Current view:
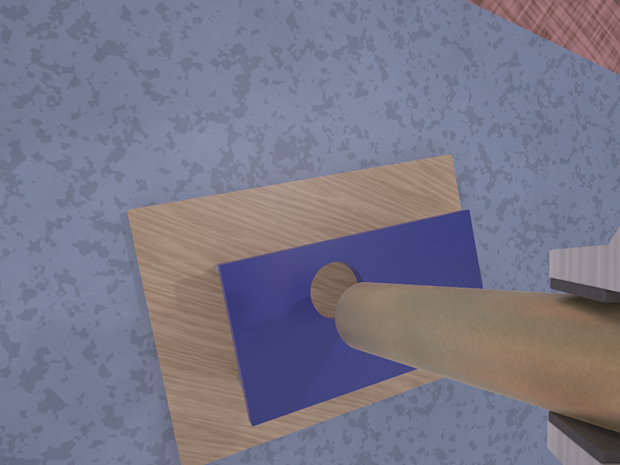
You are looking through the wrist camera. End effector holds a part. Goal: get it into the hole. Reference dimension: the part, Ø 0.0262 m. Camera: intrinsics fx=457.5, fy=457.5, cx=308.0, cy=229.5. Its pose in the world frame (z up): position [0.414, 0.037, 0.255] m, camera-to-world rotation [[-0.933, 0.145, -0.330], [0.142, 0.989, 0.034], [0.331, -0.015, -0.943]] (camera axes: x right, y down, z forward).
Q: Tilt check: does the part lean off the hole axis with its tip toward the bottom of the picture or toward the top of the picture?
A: down
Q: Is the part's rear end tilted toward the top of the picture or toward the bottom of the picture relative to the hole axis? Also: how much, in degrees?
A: 5° up
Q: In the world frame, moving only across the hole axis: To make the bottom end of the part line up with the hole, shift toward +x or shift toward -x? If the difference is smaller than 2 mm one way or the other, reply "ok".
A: -x
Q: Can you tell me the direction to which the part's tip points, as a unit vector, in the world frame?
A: [0.10, 0.04, -0.99]
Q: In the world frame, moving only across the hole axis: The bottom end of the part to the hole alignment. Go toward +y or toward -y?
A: -y
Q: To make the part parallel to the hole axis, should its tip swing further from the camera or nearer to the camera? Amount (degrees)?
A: 4° further
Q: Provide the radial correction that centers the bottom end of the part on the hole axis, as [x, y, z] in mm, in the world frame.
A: [-3.8, -5.4, 0.0]
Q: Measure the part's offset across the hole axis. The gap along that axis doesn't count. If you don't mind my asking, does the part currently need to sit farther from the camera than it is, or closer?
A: farther
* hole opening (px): [337, 290]
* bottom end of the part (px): [364, 315]
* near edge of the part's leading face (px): [336, 306]
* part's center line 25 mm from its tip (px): [403, 322]
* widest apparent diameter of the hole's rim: 58 px
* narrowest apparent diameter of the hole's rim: 53 px
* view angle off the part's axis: 32°
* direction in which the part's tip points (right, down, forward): [-0.42, 0.07, 0.91]
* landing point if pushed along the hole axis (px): [332, 304]
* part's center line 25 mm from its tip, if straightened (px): [397, 327]
